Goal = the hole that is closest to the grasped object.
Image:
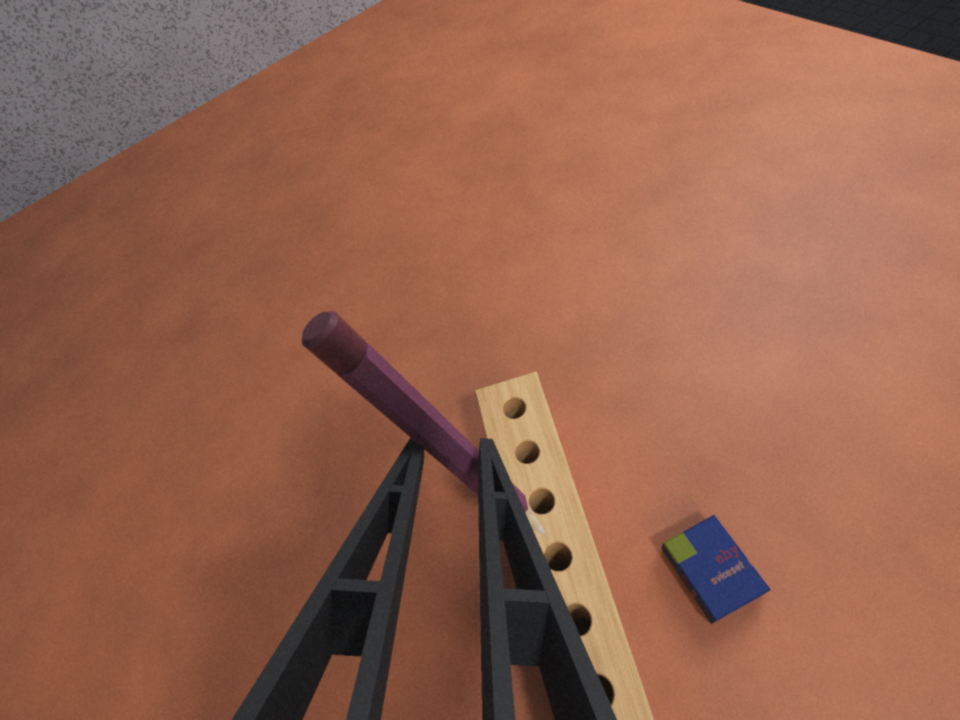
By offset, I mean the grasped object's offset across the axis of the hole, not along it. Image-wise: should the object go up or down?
Down
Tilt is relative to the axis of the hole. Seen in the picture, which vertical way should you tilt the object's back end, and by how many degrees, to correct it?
Down, 9°
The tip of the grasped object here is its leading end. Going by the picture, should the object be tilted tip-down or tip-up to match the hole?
tip-up
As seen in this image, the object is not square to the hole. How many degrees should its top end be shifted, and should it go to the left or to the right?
17 degrees, to the right
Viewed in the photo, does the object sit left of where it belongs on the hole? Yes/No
Yes
